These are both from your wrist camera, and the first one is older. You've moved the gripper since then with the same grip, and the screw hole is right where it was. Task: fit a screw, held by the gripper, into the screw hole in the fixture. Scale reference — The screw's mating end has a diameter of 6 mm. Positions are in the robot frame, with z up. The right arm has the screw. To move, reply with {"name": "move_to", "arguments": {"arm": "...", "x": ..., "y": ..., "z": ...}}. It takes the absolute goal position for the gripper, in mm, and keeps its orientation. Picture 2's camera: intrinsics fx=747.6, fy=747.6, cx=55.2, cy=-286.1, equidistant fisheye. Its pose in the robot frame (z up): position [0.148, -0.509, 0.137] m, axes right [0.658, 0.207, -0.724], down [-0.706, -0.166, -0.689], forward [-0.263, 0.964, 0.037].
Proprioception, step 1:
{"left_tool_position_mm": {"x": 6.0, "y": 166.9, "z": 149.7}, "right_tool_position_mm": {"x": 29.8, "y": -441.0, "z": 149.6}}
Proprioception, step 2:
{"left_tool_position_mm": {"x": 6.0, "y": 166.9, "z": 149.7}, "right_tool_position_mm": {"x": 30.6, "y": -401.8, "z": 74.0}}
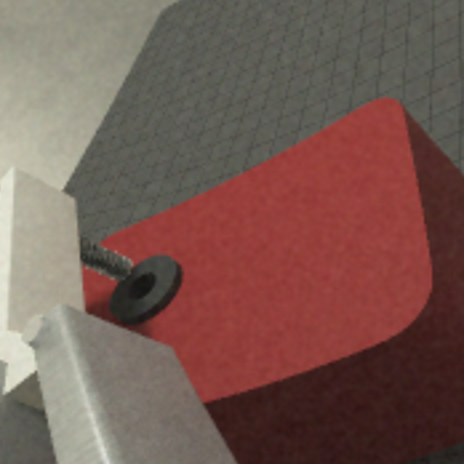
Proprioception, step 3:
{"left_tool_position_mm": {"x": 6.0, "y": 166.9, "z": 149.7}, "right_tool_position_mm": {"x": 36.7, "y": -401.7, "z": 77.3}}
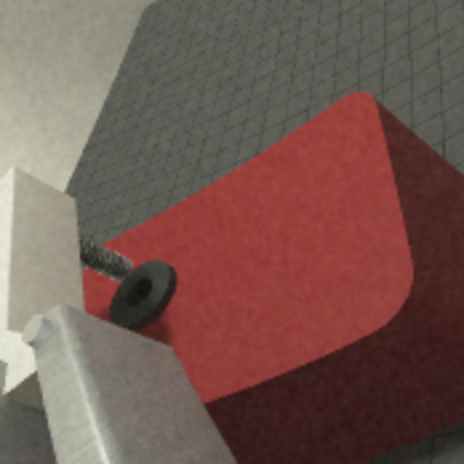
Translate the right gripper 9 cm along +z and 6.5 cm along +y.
{"name": "move_to", "arguments": {"arm": "right", "x": 36.7, "y": -336.7, "z": 167.3}}
